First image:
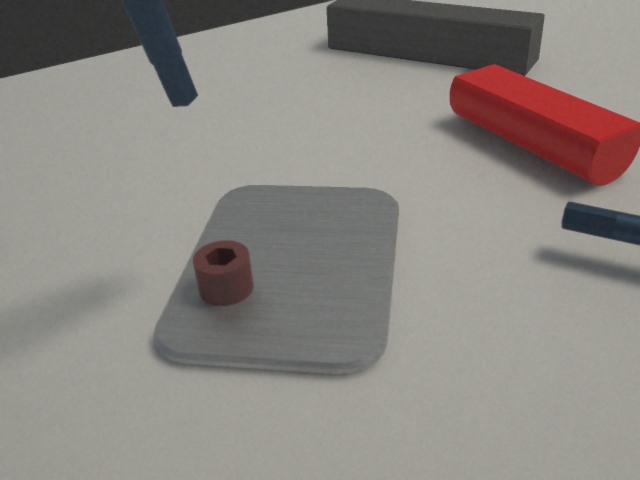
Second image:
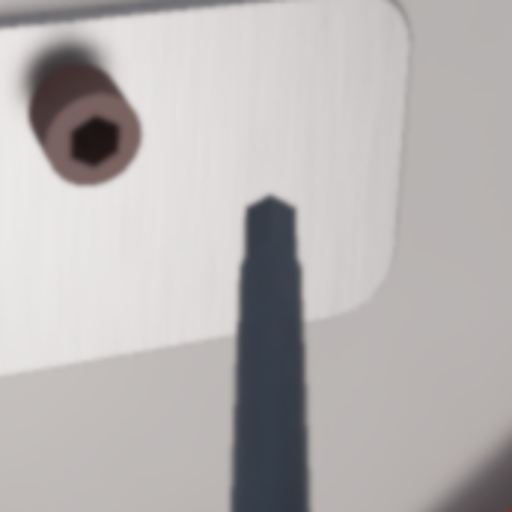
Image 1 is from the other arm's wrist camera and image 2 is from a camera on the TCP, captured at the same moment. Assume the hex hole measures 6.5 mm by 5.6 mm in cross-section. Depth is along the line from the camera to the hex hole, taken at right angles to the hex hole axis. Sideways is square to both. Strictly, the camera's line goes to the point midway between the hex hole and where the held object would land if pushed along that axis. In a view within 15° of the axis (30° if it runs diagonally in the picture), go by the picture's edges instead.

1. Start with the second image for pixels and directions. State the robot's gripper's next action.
Swing the held driver's rear end 17 degrees right and 14 degrees farther from the camera, pivoting on its tip. Turn it 3 degrees clockwise, as seen from its rear end. Move the held driver 0.0100 m left. Then guide it straight in.
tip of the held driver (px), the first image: x=183, y=97
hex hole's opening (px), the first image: x=221, y=256
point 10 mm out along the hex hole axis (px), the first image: x=213, y=213
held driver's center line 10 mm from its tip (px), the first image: x=165, y=55
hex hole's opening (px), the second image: x=94, y=141
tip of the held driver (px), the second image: x=270, y=219
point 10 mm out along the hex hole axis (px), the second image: x=122, y=185
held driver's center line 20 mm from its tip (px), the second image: x=270, y=331
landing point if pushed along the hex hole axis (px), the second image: x=172, y=87
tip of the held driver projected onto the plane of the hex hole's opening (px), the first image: x=207, y=230

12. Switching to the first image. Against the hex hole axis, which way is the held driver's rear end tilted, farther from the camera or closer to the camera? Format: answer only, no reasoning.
closer

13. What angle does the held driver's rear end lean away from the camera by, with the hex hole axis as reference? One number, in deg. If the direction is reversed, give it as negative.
-19
